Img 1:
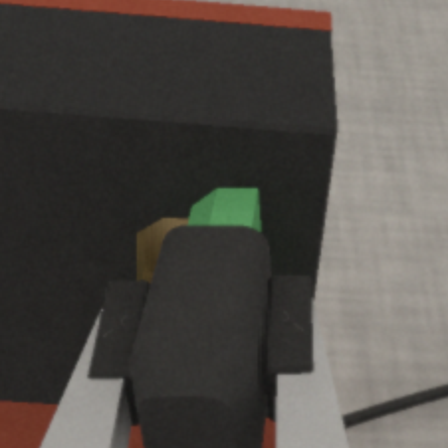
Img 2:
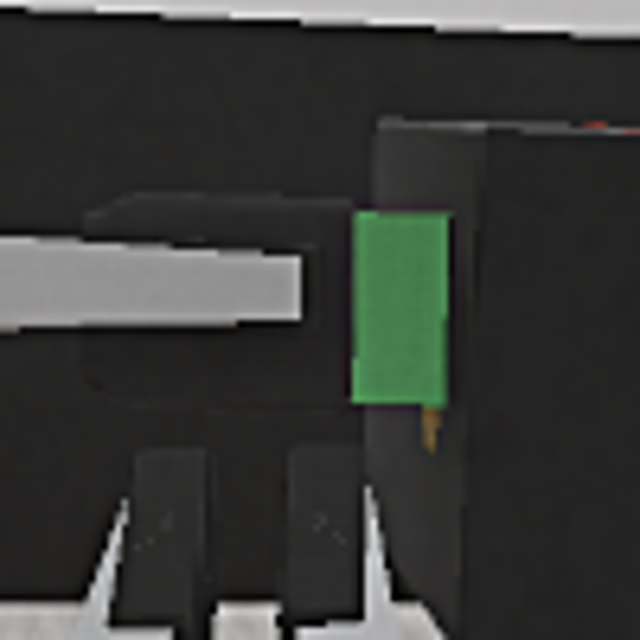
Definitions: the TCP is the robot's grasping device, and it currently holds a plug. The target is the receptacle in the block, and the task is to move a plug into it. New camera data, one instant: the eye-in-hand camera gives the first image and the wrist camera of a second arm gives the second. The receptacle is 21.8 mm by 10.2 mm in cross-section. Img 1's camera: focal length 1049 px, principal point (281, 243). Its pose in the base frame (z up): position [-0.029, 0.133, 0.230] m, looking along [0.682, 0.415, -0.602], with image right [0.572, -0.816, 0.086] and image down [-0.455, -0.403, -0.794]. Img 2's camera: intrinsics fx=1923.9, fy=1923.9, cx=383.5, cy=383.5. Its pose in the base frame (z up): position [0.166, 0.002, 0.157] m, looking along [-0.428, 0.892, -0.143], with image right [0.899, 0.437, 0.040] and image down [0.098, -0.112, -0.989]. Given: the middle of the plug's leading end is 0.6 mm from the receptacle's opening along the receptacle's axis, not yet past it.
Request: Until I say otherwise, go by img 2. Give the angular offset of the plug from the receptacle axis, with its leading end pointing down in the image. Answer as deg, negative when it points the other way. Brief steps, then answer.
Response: Leading end at (443, 311)
10 mm back along its center line: (357, 308)
If it were straight, that would be at (358, 309)
The difference has a component of 1.1 px up in the image
At about 8.65 px/mm, that's 1.1 / 8.65 = 0.1 mm
Its rear end leans asin(0.1 / 10) = 1° that way, so its leading end points down in the image
Answer: 1

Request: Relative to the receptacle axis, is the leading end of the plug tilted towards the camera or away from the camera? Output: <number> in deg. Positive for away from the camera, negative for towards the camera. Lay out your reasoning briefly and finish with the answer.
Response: If it were straight, the plug would be seen about 79° from end-on
It's seen about 83° from end-on
Its rear end leans 83 - 79 = 4° away from the camera, so its leading end points towards the camera
Answer: -4

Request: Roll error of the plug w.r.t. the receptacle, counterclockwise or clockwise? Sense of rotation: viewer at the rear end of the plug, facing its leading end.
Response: counterclockwise

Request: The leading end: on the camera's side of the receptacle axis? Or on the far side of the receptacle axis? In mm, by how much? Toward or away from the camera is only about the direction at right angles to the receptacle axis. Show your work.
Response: Img 2: leading end at (443, 311), receptacle at (432, 358)
Img 1: leading end at (229, 246), receptacle at (169, 274)
Let g be the gap along the axis, d the offset away from img 2's camera, and s the offset downward in img 2
s ≈ -5.7 mm
In img 2 it looks -1.2 mm out along the axis: 0.98 g + 0.18 d = -1.2
In img 1 it looks 8.4 mm across the axis (right is positive): -0.98 d + 0.21 s = 8.4
Solving: g = 0.6 mm, d = -9.8 mm
Answer: camera's side, 9.8 mm
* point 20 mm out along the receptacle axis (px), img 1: (156, 363)
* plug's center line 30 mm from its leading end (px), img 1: (203, 385)
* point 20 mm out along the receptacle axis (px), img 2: (267, 355)
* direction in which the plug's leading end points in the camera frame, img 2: [1.00, 0.03, 0.09]
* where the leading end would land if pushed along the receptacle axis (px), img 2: (448, 311)
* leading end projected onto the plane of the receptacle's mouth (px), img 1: (229, 244)
